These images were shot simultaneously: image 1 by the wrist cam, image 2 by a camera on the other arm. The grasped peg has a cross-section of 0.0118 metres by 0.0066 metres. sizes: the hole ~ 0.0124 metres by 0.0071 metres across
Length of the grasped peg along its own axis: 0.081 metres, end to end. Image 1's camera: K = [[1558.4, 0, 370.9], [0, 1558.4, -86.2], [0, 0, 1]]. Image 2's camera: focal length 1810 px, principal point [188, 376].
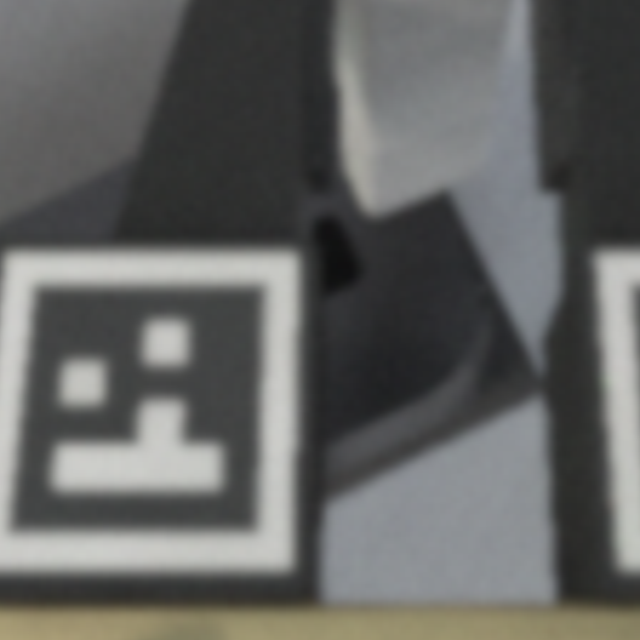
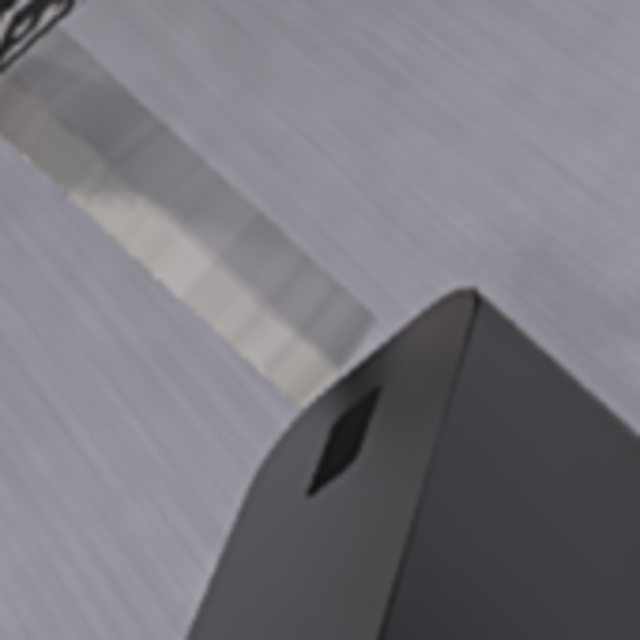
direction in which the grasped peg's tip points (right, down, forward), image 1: [0.00, 0.48, 0.88]
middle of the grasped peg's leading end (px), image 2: [340, 363]
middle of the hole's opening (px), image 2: [344, 440]
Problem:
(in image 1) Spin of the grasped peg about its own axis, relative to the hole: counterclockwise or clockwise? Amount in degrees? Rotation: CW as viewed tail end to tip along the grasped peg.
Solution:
2° clockwise
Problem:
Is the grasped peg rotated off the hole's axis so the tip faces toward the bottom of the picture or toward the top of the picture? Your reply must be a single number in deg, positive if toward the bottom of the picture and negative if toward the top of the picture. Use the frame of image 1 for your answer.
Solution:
8
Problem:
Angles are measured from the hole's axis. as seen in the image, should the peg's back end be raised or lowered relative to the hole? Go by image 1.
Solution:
it should be lowered.
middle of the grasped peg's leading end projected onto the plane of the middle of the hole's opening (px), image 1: [415, 166]
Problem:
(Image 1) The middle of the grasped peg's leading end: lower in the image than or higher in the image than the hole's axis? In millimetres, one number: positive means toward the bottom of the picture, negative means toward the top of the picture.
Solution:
-9.5
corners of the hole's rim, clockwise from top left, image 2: [333, 421], [385, 379], [356, 462], [302, 503]
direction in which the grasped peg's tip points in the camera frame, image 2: [0.74, 0.67, 0.02]
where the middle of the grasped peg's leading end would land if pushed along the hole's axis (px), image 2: [350, 372]
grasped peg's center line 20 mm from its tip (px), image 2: [185, 221]
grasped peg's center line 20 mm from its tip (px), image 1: [419, 78]
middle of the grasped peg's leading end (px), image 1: [414, 163]
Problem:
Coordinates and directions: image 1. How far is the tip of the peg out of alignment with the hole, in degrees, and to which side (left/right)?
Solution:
6 degrees, left
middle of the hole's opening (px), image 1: [291, 272]
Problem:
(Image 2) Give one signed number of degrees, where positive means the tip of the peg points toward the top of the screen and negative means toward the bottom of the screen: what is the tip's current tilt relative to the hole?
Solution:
-2
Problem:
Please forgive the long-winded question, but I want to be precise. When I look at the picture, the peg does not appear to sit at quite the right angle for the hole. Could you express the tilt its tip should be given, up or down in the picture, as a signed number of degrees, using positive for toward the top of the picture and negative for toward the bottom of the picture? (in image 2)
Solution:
+2°
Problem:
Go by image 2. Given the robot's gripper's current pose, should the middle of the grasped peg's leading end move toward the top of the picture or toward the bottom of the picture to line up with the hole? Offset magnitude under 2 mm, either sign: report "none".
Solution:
down
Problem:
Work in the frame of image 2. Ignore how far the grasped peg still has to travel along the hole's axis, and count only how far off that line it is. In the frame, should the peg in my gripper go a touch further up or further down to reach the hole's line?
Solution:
down
